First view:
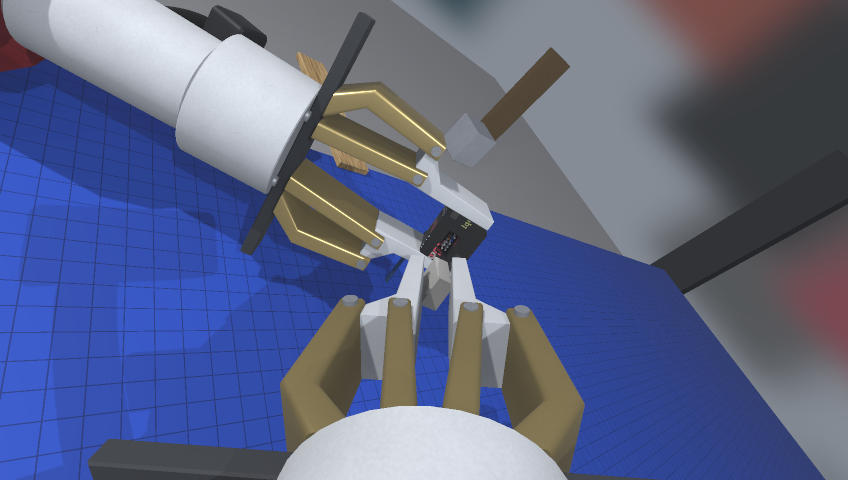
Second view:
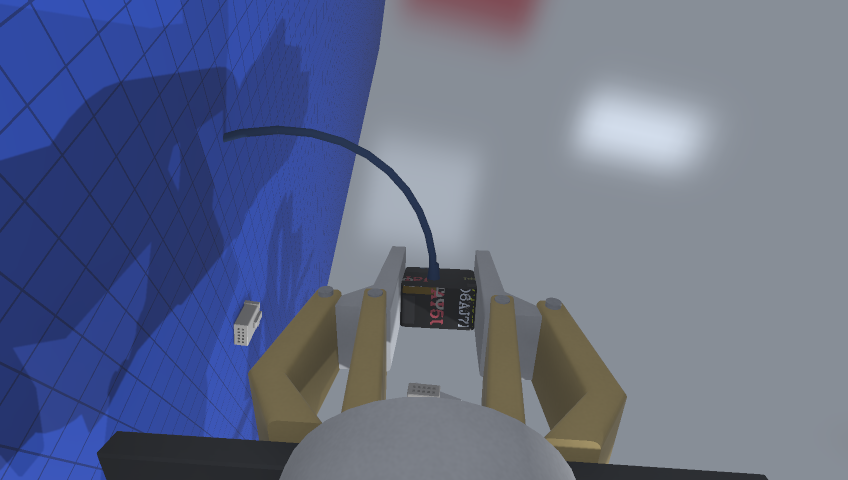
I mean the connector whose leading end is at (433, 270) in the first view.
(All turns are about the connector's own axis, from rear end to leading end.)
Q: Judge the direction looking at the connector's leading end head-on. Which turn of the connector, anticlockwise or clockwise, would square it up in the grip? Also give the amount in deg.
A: clockwise, 29 deg
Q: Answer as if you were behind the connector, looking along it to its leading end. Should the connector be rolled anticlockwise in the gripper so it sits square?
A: yes
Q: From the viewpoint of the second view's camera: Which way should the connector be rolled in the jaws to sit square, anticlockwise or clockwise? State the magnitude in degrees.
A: clockwise, 29 deg
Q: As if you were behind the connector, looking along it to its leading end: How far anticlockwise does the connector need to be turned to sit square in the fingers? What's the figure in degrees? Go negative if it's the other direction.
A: +29
